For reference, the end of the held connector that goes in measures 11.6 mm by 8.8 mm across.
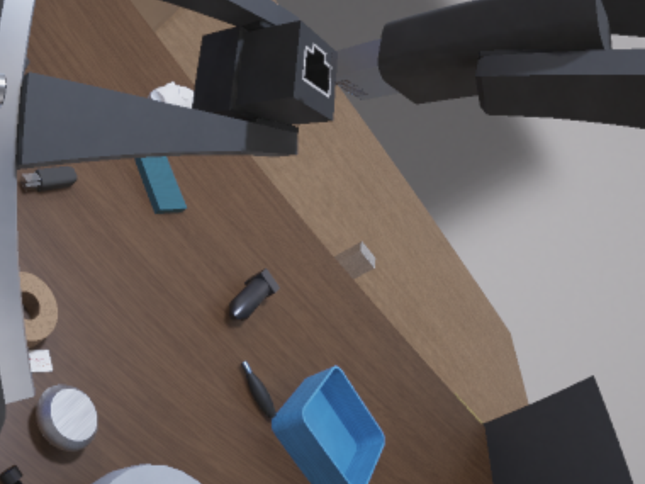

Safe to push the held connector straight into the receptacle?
Not yet. Tilt the held connector's tail end 5° toward the bottom of the picture and 15° away from the viewer, pivoting on its tip. Turn it 7° anticlockwise, as seen from its tail end. Move the held connector 2 mm toward the top of the picture and 5 mm away from the viewer. Then slide it straight in.

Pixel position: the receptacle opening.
(317, 72)

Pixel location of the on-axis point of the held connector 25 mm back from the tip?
(445, 55)

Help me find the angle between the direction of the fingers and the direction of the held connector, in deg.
16

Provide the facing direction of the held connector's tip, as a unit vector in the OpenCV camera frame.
[-0.79, 0.01, 0.61]

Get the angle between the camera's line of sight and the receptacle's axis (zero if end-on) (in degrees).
63

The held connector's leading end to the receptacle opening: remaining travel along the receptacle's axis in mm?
10 mm

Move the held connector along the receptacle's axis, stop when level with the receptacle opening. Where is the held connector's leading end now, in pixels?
(308, 82)

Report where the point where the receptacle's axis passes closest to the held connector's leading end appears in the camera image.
(354, 67)

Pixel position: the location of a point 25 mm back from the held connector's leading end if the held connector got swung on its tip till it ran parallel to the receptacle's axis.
(458, 65)
